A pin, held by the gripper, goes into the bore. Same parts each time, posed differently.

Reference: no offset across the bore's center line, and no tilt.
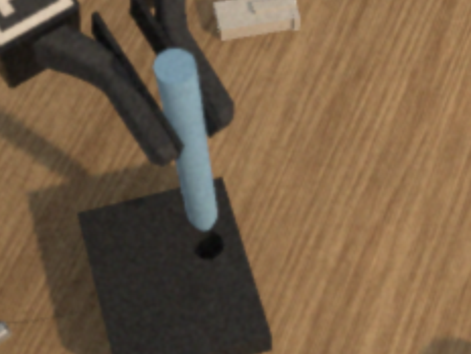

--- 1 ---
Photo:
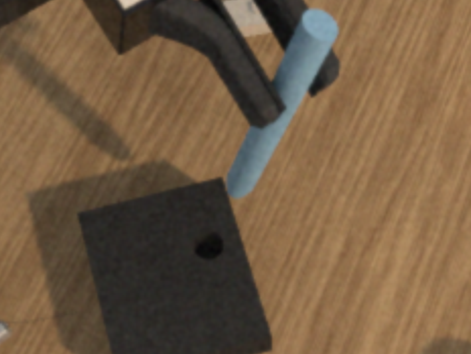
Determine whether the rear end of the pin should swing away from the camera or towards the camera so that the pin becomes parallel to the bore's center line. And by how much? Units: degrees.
Towards, 1 degree
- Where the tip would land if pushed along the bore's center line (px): [237, 212]

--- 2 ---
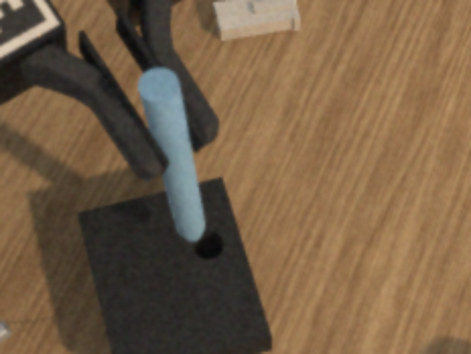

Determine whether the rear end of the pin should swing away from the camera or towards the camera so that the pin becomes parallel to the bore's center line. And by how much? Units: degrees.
0 degrees
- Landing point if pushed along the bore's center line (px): [196, 250]
